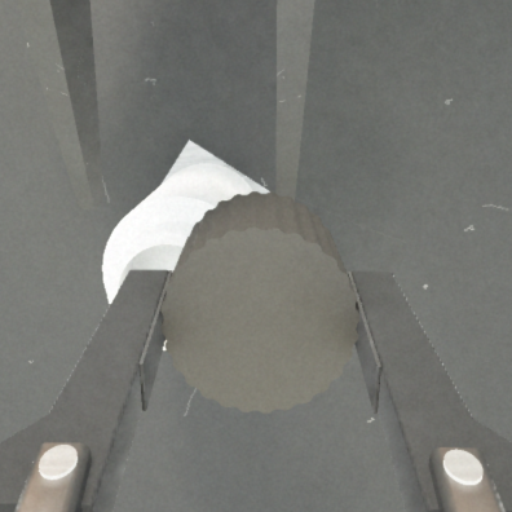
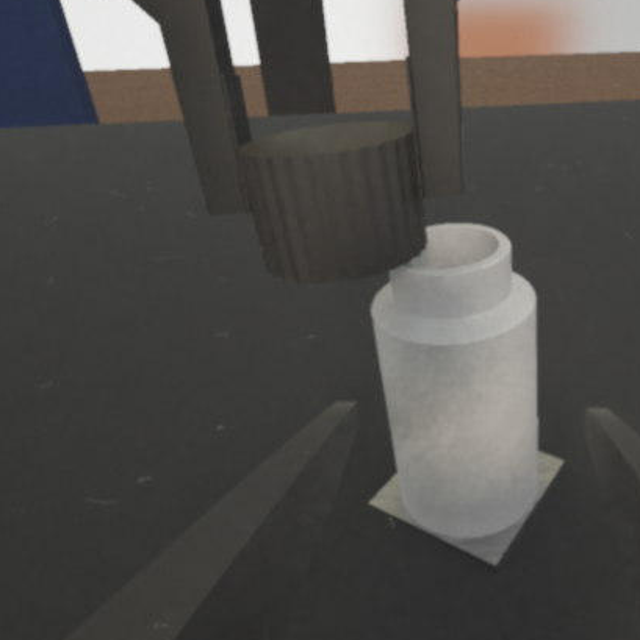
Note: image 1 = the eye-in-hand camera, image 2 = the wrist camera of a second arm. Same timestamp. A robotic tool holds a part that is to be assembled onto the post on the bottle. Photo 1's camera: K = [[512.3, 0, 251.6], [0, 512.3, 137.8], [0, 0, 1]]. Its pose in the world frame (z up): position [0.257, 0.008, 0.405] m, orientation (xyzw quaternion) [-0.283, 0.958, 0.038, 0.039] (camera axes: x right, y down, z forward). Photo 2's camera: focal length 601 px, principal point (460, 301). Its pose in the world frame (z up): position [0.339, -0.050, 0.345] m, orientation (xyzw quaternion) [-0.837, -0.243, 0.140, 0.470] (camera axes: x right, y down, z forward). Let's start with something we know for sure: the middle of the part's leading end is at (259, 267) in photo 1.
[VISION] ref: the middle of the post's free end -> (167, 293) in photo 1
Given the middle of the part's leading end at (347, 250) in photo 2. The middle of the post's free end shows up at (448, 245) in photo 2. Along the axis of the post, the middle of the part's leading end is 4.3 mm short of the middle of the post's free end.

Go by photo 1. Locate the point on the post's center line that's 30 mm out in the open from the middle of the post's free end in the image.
(138, 351)
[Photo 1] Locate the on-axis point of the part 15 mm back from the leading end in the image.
(259, 294)
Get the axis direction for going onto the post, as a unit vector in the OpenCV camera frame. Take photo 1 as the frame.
[0.03, -0.09, 1.00]
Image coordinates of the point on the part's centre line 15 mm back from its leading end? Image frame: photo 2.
(337, 190)
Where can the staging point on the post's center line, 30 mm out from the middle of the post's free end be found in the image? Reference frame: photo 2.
(438, 129)
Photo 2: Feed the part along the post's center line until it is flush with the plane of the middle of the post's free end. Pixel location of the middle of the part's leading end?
(350, 266)
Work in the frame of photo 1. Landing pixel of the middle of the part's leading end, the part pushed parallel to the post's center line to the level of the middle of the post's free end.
(260, 261)
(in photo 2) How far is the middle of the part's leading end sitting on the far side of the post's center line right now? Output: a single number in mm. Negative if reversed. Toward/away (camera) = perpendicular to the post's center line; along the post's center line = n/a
-5.3
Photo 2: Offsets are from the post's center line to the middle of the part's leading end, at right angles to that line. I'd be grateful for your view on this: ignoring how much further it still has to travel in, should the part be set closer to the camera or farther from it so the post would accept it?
farther
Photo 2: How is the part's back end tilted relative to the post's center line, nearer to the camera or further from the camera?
Further
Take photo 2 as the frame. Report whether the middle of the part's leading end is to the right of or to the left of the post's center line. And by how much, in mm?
25.2 mm left
